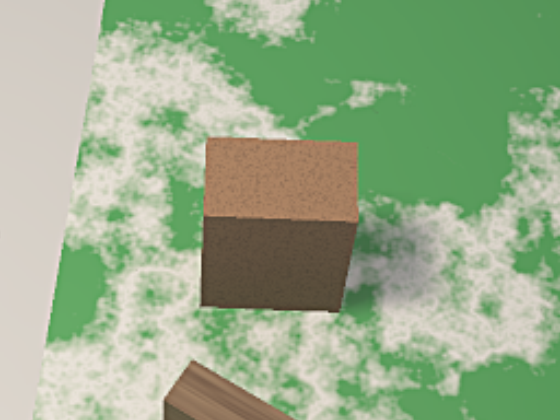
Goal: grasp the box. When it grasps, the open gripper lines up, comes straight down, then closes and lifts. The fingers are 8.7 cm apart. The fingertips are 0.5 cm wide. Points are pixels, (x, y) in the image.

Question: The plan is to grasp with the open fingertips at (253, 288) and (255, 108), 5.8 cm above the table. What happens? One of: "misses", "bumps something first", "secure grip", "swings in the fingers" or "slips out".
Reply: secure grip
